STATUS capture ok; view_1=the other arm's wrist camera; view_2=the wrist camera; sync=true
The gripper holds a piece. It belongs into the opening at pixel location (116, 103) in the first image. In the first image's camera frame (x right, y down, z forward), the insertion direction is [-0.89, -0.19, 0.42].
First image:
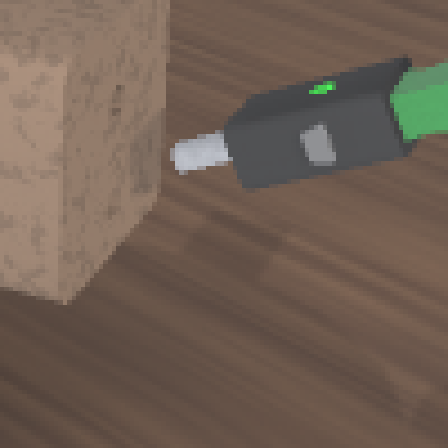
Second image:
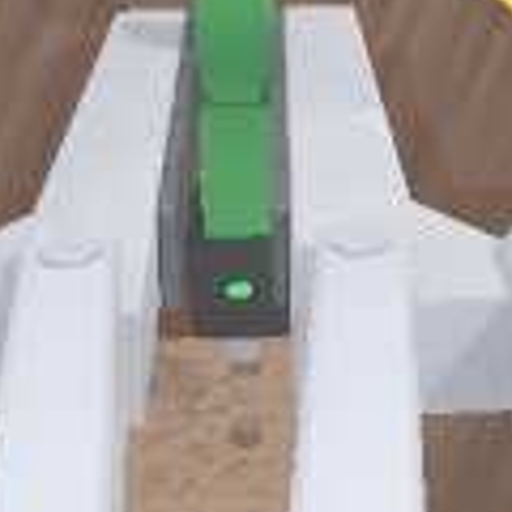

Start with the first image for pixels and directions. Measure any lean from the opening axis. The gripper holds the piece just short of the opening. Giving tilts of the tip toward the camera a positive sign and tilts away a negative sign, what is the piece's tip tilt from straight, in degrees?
-13°

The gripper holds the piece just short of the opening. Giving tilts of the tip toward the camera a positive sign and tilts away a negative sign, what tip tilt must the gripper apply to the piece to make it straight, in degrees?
+13°
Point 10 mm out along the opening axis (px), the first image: (193, 118)

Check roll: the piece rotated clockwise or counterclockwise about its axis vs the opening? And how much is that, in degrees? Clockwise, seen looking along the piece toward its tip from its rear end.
Hard to tell from this view: probably between 17 degrees clockwise and 17 degrees counterclockwise. I'd look again from closer, or from another side.
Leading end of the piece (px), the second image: (242, 348)
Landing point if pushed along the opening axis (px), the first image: (115, 145)
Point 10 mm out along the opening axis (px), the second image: (242, 366)
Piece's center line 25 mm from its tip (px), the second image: (239, 237)
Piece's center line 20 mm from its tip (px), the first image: (330, 123)
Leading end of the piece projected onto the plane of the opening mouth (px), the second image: (244, 406)
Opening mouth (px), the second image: (244, 435)
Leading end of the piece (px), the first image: (180, 158)
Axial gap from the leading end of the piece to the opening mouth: 8.7 mm

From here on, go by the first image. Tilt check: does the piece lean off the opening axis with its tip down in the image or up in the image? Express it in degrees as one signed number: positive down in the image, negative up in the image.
+22
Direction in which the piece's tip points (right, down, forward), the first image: [-0.79, 0.22, 0.57]

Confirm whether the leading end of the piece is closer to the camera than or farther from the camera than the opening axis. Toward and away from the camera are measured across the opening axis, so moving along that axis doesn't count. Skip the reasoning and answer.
Farther

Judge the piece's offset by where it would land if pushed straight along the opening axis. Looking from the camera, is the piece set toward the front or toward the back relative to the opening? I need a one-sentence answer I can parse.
It is set toward the back.

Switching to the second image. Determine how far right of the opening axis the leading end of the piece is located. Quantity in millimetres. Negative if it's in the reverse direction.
+0.1
